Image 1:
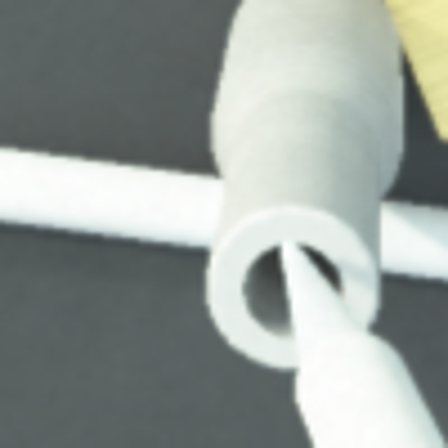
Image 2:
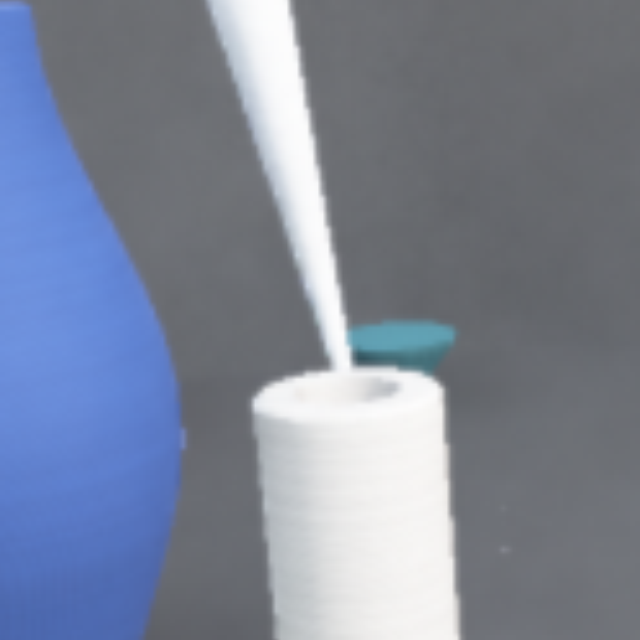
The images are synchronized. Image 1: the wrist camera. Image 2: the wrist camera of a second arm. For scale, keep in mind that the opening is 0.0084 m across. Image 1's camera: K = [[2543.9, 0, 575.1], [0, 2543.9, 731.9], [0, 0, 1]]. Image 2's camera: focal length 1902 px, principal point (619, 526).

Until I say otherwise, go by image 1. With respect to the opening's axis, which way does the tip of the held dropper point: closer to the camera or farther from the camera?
farther

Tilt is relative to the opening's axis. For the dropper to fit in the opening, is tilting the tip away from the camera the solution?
No

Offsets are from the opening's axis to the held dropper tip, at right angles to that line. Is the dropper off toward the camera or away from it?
toward

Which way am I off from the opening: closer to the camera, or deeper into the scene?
Closer to the camera.

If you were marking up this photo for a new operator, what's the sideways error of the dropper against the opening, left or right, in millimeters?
Left, 0.6 mm

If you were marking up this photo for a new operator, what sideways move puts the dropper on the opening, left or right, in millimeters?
Right, 0.6 mm

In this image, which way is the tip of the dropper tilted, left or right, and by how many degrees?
Left, 9 degrees

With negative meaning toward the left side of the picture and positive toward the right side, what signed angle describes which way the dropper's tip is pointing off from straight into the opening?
-9°
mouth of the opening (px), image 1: (293, 291)
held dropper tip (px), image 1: (289, 248)
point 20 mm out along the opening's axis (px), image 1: (285, 379)
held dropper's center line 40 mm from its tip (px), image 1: (362, 408)
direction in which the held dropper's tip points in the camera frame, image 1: [-0.22, -0.44, 0.87]
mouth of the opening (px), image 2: (347, 390)
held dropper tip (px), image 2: (342, 368)
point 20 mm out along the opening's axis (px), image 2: (325, 124)
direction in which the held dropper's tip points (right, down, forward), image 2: [0.19, 0.91, 0.37]
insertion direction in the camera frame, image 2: [0.04, 0.95, 0.32]
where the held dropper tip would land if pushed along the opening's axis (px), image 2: (345, 406)
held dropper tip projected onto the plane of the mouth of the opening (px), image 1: (290, 237)

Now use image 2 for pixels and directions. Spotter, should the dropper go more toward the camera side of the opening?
No
